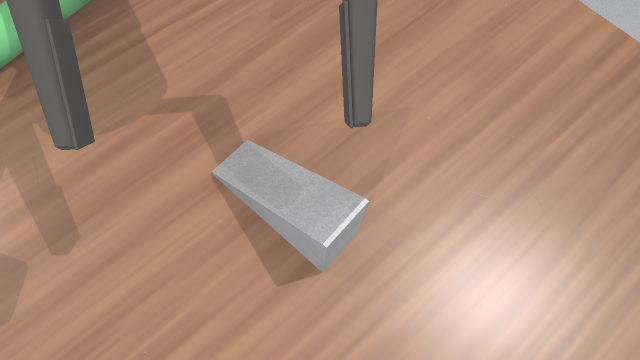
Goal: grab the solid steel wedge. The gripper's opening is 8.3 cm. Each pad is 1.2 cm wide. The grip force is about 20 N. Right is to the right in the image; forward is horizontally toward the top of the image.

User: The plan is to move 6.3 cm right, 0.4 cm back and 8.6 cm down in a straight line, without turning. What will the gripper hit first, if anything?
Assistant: The solid steel wedge
